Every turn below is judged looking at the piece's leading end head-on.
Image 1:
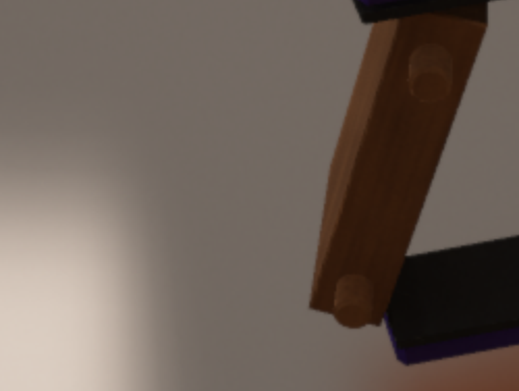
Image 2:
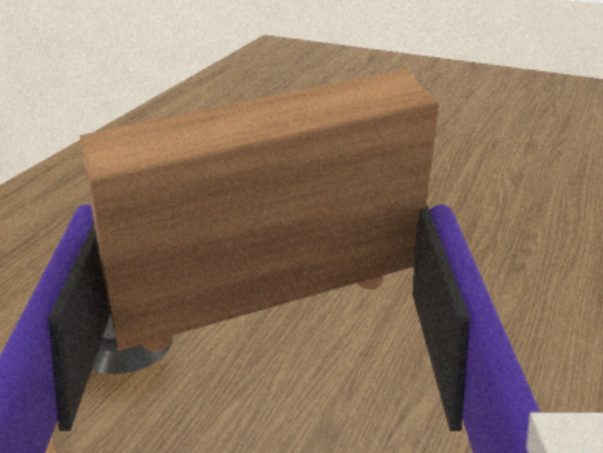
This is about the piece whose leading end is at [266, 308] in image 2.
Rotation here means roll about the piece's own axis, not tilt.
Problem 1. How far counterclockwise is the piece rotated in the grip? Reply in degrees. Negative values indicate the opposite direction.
-19.6

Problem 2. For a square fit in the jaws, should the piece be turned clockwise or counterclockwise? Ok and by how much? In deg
19.6° counterclockwise
